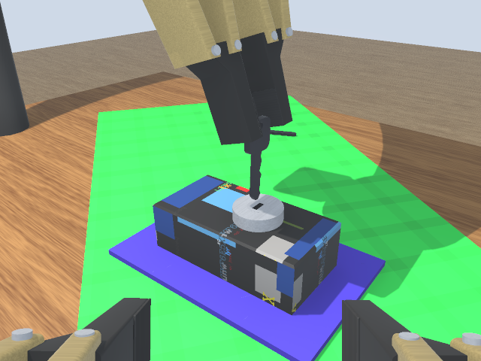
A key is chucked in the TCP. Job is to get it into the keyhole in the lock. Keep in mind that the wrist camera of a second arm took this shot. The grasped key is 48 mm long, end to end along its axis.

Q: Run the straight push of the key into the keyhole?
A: No. Tilt the key's top 3° towards the camera, pivoting on its tip. Shift the key 1.9 mm right and 2.3 mm away from the camera. Then slide it straight in.
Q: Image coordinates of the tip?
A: (254, 198)
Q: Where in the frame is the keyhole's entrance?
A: (258, 206)
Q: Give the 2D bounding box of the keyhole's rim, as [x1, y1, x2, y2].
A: [251, 202, 264, 209]
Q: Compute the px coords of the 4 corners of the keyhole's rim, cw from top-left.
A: (251, 208), (259, 202), (264, 204), (256, 209)
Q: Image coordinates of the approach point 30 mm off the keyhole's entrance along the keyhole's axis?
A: (258, 159)
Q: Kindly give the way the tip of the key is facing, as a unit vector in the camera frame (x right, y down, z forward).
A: [-0.02, 0.90, 0.42]
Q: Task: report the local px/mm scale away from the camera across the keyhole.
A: 0.9
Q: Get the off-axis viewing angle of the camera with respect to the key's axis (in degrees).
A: 63
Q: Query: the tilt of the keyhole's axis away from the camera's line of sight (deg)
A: 59
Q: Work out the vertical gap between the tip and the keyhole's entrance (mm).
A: 6.4
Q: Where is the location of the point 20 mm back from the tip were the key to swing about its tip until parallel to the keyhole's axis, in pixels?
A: (255, 167)
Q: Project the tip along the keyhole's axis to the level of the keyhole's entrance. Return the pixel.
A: (254, 208)
